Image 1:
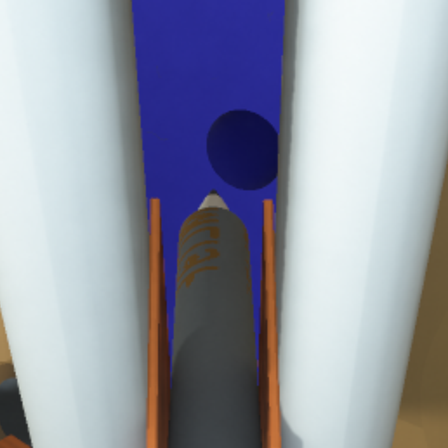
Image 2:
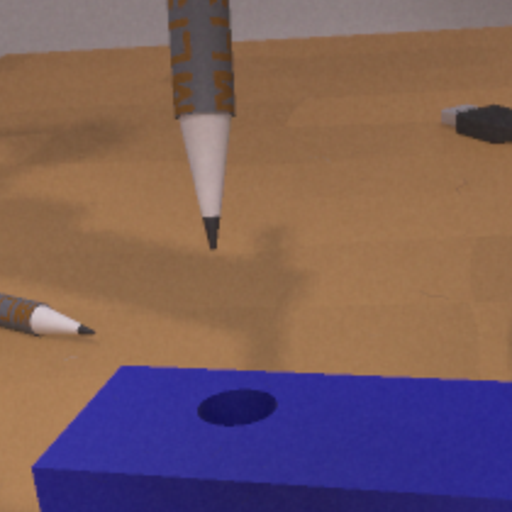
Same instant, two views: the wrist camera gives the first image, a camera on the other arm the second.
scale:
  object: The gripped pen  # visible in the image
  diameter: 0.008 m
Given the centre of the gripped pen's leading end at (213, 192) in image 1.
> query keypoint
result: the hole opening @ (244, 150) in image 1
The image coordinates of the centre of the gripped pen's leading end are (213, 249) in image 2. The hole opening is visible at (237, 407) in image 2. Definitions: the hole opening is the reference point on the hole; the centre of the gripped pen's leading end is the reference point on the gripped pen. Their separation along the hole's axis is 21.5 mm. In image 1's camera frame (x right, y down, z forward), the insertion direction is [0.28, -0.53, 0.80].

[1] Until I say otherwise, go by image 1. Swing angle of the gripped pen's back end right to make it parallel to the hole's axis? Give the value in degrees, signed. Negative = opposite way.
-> -21

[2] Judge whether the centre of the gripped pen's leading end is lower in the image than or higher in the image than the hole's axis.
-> higher

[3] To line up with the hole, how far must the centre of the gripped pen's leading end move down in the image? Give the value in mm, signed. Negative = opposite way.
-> 1.5

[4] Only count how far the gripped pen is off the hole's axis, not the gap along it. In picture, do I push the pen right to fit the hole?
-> No

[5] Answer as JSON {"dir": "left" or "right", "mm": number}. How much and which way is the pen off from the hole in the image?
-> {"dir": "right", "mm": 3.6}
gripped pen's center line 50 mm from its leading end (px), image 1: (214, 361)
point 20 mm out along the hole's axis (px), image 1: (191, 197)
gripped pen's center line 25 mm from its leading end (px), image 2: (201, 54)
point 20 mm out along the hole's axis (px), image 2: (222, 270)
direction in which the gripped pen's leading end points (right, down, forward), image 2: [0.05, 0.99, 0.13]
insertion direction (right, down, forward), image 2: [0.08, 0.88, 0.47]
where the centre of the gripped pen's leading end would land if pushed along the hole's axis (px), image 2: (229, 395)
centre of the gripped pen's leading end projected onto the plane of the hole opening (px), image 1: (269, 141)

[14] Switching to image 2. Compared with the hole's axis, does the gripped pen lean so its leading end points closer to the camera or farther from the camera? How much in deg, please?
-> closer, 20°

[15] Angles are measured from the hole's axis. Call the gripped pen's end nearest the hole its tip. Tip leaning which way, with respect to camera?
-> Toward the camera.

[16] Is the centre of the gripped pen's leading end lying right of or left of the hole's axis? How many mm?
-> left, 0.8 mm

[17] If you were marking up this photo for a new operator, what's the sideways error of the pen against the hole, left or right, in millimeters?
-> Left, 0.8 mm
